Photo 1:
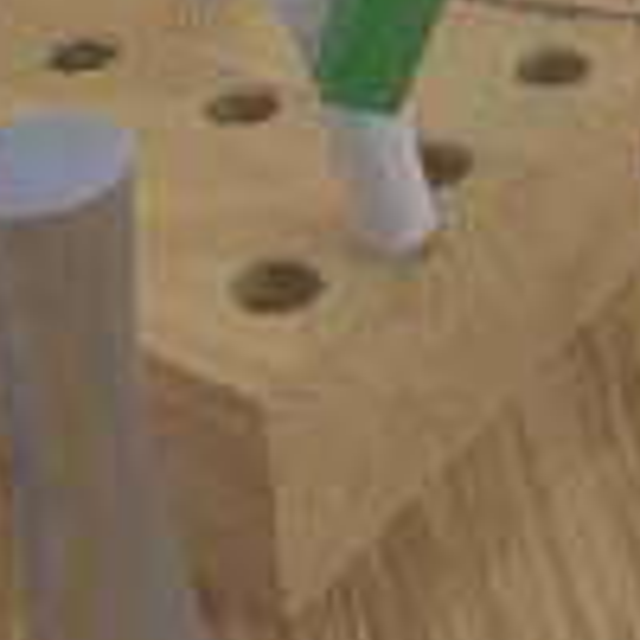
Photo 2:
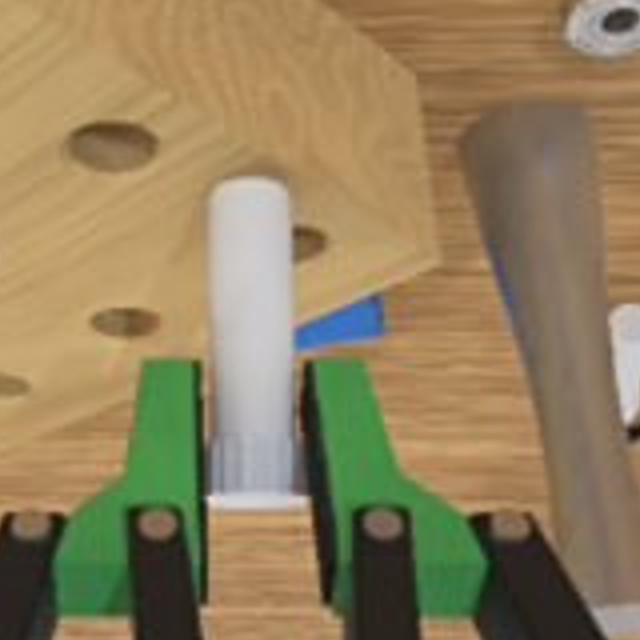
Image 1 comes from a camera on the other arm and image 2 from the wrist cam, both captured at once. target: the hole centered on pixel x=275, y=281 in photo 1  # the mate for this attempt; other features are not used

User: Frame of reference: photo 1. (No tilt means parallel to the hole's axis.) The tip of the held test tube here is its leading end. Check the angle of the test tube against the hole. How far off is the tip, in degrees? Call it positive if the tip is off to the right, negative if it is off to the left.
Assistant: +11°
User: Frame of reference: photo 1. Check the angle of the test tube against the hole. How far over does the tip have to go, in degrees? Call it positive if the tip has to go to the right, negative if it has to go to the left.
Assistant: -11°
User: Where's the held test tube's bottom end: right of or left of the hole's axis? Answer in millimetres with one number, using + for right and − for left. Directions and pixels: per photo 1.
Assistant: +18.3
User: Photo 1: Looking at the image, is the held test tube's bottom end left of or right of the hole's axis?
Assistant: right
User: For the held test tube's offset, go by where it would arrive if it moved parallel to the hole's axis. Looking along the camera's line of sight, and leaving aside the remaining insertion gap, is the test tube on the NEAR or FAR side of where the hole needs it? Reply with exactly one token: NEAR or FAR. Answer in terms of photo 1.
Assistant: FAR
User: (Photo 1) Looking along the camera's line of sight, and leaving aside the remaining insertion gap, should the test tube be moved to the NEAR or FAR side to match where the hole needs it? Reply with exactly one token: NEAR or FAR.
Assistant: NEAR
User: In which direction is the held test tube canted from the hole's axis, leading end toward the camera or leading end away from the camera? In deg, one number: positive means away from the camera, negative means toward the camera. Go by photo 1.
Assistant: 0
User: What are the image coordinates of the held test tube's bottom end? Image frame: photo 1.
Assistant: [396, 230]
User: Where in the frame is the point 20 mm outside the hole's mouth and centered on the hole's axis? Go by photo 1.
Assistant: [263, 163]
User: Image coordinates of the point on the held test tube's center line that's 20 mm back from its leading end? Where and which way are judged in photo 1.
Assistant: [363, 118]
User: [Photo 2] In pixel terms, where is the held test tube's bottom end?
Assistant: [249, 192]
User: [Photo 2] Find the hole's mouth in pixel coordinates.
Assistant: [286, 250]
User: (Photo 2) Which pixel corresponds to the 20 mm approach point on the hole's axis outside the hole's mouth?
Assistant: [293, 359]
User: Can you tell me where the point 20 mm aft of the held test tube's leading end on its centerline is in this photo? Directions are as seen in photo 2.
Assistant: [251, 318]
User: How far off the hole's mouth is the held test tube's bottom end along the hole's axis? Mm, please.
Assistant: 1.2 mm
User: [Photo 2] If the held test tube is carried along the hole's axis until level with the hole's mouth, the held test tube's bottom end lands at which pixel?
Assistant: [248, 185]
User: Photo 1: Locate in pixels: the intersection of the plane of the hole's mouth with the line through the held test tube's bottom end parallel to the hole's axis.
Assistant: [396, 237]
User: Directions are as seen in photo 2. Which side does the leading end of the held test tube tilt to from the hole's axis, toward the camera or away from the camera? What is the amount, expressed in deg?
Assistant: toward, 11°
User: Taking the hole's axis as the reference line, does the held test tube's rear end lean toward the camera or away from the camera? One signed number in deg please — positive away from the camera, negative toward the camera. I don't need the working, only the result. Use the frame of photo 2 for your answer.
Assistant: +11
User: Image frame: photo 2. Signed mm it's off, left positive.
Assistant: 5.4 mm
